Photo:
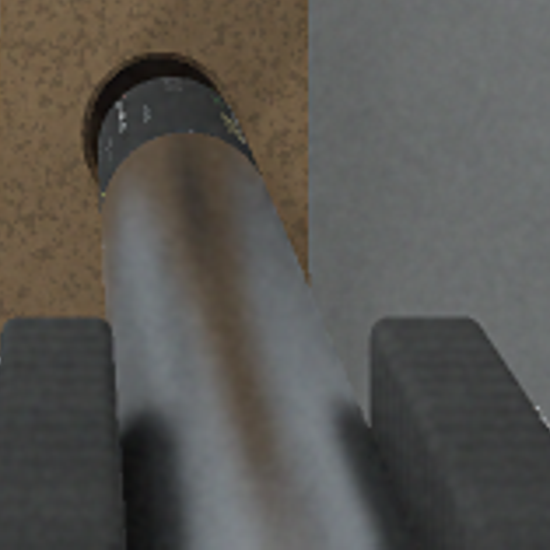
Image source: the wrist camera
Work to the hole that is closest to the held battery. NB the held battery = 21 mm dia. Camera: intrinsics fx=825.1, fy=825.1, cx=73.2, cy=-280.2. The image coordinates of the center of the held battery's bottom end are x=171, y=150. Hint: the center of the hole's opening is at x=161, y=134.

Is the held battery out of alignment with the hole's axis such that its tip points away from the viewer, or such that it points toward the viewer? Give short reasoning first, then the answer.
Tip at x=171, y=150
50 mm back along its center line: x=239, y=450
If it were straight, that would be at x=242, y=391
The difference has a component of 56.7 px away from the viewer
At about 13.28 px/mm, that's 56.7 / 13.28 = 4.3 mm
Its tail end leans asin(4.3 / 50) = 5° that way, so its tip points toward the viewer
Final answer: toward

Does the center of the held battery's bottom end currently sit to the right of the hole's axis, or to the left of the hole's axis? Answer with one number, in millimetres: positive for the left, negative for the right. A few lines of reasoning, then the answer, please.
Tip at x=171, y=150, hole at x=161, y=134
Gap along the axis ≈ 5.0 mm
Pushed straight in, it lands at x=167, y=136
Its miss has a component of 5.0 px to the right
Scale that way ≈ 6.73 px/mm
Offset = 5.0 / 6.73 = 0.7 mm
Final answer: -0.7

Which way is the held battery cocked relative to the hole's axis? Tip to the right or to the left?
right

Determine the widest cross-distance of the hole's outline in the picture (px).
152 px

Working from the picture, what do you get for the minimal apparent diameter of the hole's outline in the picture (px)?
143 px

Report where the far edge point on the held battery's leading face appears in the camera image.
x=191, y=221

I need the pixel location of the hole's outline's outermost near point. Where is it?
x=140, y=62

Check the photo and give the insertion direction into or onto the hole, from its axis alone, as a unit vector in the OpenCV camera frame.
[0.00, 0.12, 0.99]
